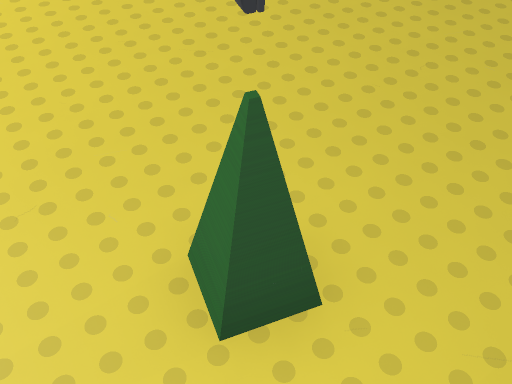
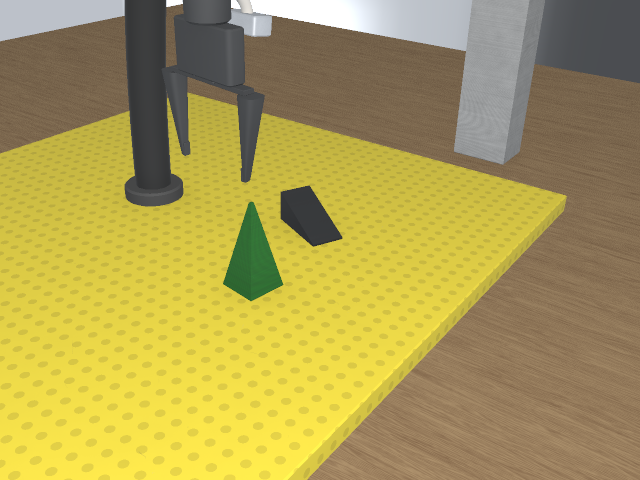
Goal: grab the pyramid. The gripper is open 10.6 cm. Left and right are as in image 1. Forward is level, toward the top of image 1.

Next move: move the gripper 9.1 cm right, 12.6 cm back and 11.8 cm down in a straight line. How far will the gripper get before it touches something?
All the way
